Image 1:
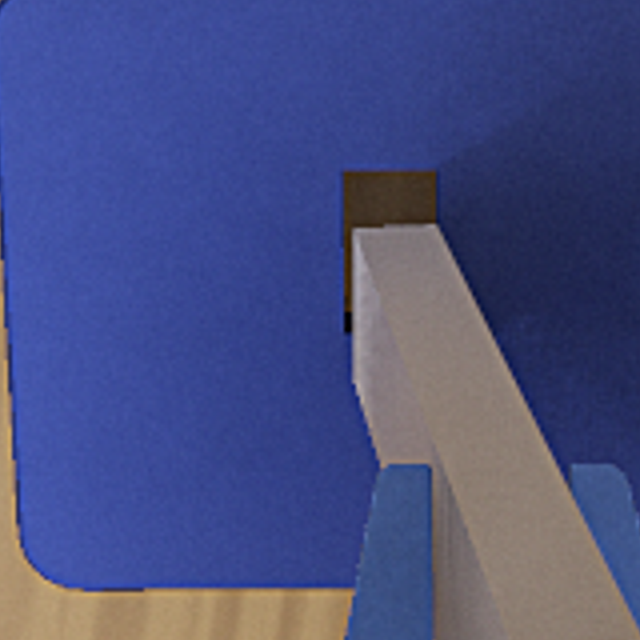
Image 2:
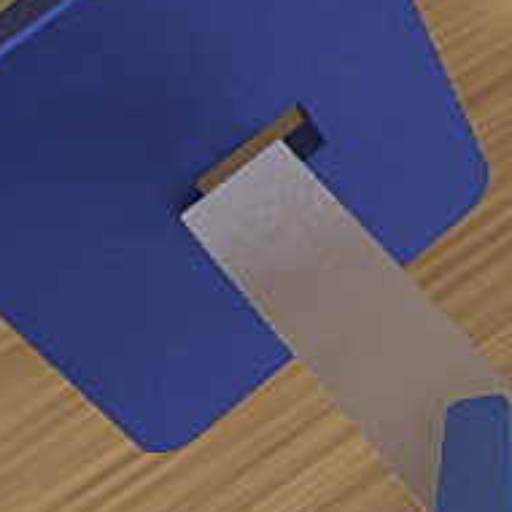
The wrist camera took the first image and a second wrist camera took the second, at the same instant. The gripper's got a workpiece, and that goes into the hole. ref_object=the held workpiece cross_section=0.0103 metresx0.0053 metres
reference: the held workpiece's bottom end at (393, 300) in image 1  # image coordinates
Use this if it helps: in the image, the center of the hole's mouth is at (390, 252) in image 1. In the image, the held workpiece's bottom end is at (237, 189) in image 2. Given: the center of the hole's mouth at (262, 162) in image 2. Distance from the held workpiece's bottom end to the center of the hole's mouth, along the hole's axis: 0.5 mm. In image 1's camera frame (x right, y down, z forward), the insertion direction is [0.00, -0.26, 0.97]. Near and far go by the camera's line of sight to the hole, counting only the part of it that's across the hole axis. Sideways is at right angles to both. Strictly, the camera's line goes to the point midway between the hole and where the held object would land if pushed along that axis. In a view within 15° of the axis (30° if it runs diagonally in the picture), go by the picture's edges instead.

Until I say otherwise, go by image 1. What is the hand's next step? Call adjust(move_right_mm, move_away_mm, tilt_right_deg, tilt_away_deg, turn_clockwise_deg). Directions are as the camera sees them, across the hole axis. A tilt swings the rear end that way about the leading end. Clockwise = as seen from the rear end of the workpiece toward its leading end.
adjust(-0.2, -3.0, -8, 0, 0)
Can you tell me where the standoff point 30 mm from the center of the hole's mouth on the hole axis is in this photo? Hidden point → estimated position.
(392, 467)
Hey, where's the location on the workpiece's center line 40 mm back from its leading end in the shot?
(521, 624)
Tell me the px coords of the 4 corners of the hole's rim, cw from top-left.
(341, 170), (437, 170), (437, 333), (344, 333)
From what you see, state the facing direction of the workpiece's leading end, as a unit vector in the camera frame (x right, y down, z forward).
[-0.14, -0.25, 0.96]
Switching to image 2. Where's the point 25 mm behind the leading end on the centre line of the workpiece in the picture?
(420, 394)
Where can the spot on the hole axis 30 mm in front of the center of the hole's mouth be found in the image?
(473, 388)
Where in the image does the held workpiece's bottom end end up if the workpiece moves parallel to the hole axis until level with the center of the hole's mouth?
(235, 186)
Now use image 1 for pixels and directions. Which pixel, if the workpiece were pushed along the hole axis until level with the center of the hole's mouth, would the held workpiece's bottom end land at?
(393, 297)
